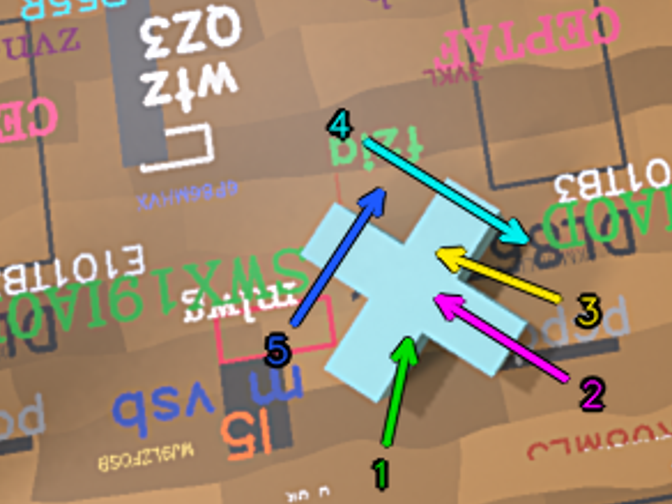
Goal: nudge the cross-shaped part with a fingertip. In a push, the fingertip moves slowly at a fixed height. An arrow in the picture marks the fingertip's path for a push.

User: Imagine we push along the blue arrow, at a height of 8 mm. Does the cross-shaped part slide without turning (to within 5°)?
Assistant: No.
